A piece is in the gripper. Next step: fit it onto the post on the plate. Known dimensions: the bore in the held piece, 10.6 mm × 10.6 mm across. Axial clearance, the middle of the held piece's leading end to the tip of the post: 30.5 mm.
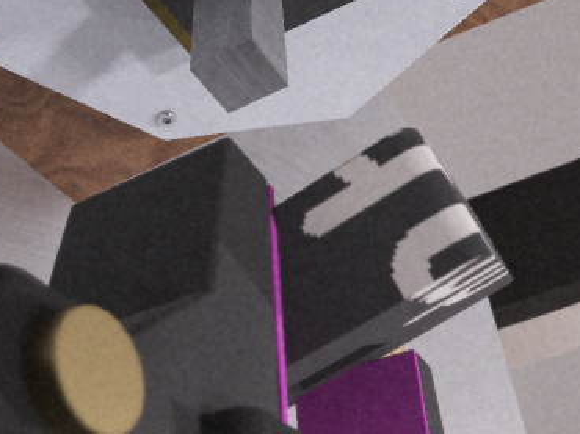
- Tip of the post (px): (239, 77)
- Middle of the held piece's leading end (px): (281, 275)
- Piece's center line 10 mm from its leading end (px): (328, 365)
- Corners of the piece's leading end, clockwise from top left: (19, 372), (410, 119), (469, 204), (213, 357)
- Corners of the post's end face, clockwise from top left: (189, 69), (252, 38), (288, 86), (228, 113)
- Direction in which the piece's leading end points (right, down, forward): [-0.46, -0.85, 0.25]
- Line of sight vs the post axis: 41 degrees
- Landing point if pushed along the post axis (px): (269, 71)
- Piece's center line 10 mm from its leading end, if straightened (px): (287, 366)

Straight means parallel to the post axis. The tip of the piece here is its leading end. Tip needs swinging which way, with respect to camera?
Away from the camera.

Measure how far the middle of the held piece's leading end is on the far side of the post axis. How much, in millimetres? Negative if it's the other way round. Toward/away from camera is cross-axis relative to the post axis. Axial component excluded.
-0.9

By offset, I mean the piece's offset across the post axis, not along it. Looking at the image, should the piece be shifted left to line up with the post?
Yes

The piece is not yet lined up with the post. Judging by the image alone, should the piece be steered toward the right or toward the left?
Toward the left

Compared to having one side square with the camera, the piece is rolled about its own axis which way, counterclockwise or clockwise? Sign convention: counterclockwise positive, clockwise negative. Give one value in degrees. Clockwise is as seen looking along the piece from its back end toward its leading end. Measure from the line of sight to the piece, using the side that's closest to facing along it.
17

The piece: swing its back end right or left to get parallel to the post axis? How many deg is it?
24 degrees left

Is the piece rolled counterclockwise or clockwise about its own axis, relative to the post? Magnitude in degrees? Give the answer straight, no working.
1 degree clockwise

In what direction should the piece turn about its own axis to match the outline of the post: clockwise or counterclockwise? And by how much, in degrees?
1 degree counterclockwise
